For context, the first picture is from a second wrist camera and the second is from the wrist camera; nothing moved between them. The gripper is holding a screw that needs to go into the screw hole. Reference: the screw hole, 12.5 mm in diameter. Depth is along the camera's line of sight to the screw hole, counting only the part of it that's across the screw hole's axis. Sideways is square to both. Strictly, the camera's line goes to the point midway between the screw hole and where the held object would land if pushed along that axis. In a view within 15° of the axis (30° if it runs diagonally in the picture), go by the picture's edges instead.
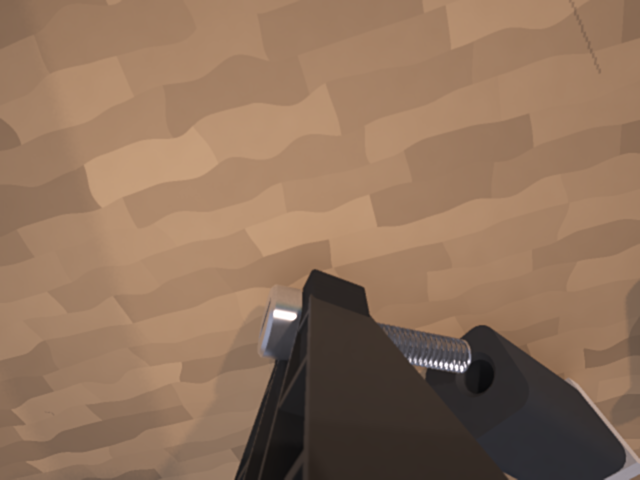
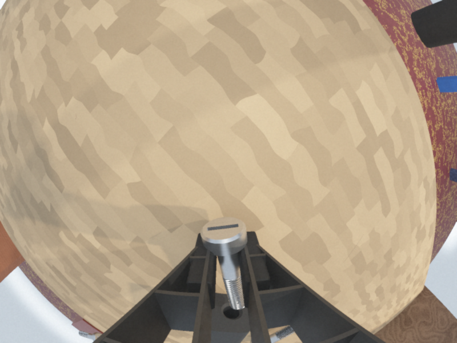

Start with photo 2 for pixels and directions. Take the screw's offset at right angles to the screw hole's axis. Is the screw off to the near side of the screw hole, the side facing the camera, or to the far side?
far

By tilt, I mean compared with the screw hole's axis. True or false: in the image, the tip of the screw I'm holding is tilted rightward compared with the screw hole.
True

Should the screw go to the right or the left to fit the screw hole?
It should go to the left.

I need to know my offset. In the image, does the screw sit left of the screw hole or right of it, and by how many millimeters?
Right of it, 1.7 mm

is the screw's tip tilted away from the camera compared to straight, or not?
yes

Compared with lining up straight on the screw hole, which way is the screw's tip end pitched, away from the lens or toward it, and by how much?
Away from the lens, 10.3°

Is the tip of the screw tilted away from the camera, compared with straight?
Yes
